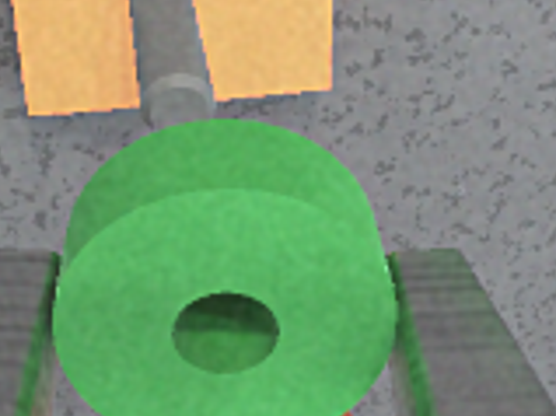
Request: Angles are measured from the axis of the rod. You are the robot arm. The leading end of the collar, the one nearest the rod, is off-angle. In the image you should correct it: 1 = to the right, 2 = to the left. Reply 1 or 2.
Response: 2

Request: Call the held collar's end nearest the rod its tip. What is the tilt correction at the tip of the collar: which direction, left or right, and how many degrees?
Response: Left, 4.7°

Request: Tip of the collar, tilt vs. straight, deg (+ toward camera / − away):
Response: -5.6°

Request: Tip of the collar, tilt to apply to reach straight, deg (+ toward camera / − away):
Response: 5.6°

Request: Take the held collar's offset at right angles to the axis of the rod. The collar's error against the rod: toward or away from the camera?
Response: Away

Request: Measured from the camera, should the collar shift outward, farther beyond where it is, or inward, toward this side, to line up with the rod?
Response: Inward

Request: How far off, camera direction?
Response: 7.0 mm too far from the camera.

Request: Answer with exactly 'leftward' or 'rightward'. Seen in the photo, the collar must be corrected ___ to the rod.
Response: leftward

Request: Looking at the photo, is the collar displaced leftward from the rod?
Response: No
